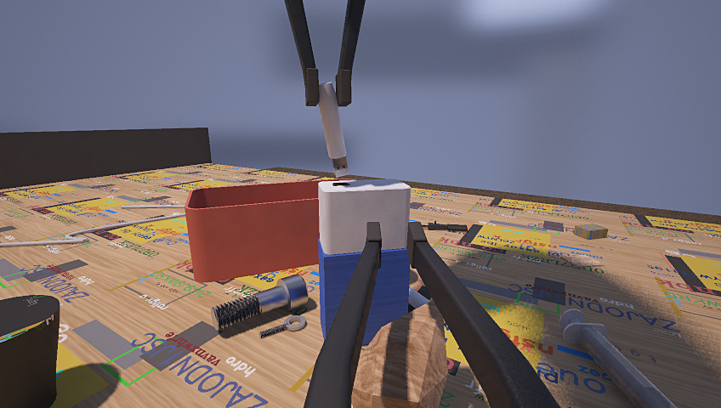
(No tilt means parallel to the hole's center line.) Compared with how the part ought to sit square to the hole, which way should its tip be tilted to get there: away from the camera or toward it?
Toward it
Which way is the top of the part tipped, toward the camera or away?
toward
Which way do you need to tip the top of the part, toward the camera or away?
away
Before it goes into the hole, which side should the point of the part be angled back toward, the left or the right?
It should be angled back toward the left.
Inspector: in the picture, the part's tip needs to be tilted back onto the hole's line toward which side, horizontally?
Left
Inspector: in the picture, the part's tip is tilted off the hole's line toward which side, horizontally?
Right
